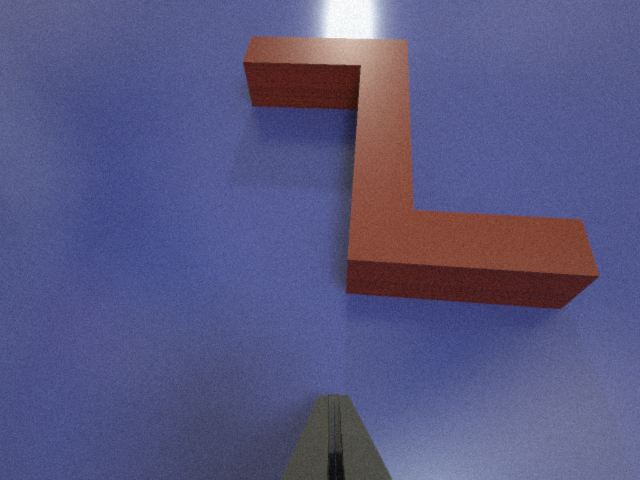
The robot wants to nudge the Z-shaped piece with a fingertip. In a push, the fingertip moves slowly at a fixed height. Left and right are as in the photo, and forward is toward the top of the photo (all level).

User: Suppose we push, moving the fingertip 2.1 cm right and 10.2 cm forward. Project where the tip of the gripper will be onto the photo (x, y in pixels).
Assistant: (374, 180)

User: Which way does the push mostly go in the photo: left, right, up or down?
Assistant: up

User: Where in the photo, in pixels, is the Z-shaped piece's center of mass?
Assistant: (380, 150)

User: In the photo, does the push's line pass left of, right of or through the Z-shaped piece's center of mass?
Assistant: Through it

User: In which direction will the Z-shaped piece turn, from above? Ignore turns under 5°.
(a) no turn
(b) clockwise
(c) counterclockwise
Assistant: a

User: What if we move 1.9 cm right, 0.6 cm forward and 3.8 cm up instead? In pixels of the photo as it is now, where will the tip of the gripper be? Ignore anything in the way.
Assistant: (404, 358)

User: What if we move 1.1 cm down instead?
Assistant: (334, 416)

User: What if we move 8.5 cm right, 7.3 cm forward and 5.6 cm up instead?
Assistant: (600, 126)

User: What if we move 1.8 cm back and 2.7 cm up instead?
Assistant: (334, 466)

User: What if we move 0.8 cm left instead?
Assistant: (309, 411)

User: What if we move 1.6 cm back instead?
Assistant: (334, 464)
